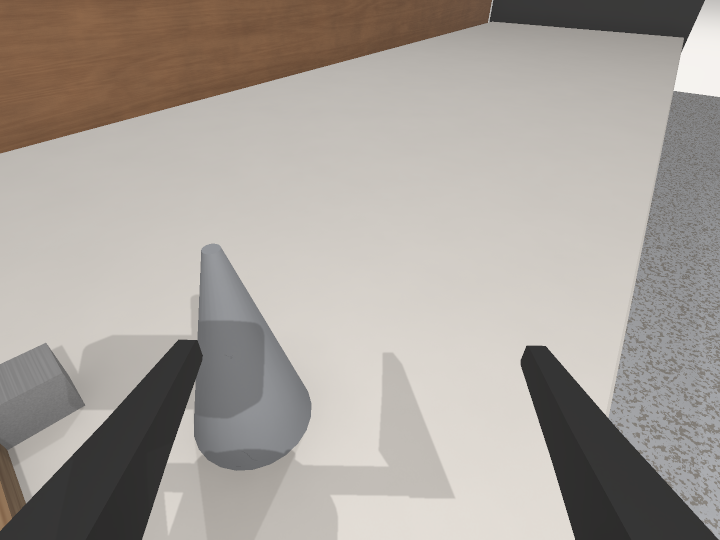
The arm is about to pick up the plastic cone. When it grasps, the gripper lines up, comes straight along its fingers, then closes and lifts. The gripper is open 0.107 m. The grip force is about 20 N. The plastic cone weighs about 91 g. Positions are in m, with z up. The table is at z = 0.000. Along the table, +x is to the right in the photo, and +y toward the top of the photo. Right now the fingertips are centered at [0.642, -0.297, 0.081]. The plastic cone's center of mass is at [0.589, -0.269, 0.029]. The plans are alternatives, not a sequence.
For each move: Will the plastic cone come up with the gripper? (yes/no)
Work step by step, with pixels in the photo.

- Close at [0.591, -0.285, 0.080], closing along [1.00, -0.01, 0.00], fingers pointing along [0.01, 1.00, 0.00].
Open fingertips: [64, 322] and [366, 327]
Their height above the table: 0.080 m
Way in: clear.
Between the pads: nothing. They close 0.006 m short of it.
Answer: no

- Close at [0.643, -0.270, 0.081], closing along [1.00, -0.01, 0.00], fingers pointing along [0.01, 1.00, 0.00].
Open fingertips: [223, 293] and [501, 298]
Their height above the table: 0.081 m
Way in: a finger hits the plastic cone at [216, 317].
Answer: no
